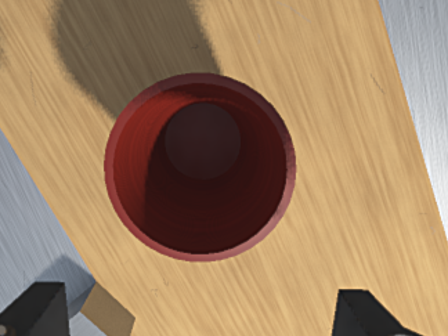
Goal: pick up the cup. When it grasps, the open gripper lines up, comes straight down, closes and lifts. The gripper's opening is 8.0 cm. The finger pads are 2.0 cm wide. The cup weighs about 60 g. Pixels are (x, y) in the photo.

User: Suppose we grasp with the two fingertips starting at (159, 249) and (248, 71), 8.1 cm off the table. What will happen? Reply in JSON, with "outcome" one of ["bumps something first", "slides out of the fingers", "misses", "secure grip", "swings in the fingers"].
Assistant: {"outcome": "secure grip"}
